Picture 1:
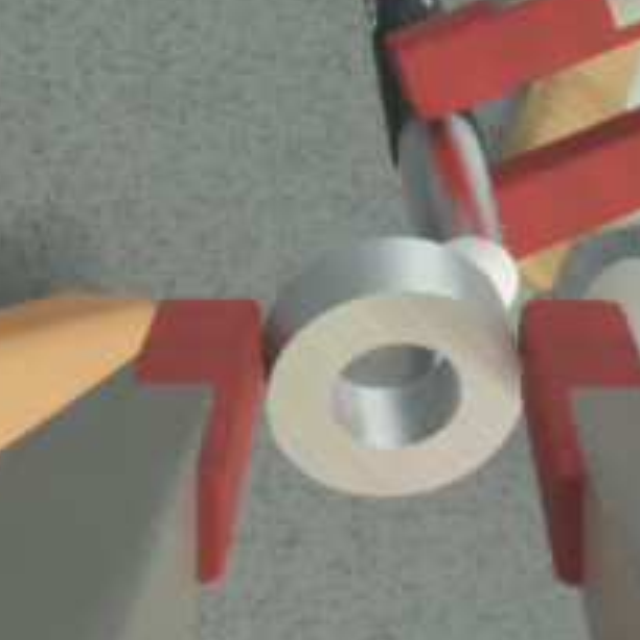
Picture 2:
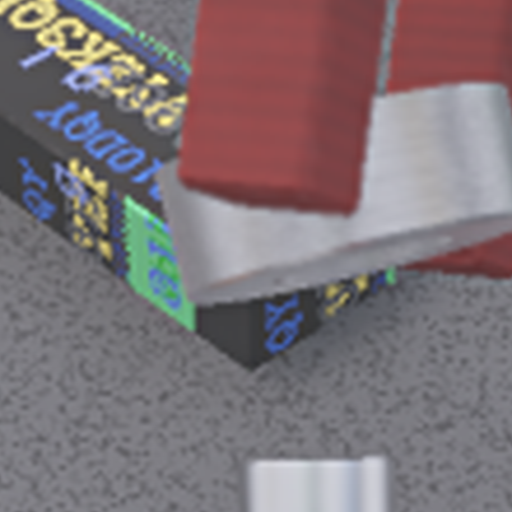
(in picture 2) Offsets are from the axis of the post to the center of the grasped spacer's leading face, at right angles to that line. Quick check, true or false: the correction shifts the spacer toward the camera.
True

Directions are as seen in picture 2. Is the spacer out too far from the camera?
Yes

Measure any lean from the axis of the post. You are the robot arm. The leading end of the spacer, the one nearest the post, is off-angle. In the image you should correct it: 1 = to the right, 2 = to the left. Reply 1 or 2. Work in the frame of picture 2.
2

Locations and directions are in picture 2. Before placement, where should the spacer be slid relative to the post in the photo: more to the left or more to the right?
It should be slid more to the left.

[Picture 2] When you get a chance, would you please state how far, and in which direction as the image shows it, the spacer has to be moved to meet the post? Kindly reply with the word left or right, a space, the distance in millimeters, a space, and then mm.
left 2.9 mm
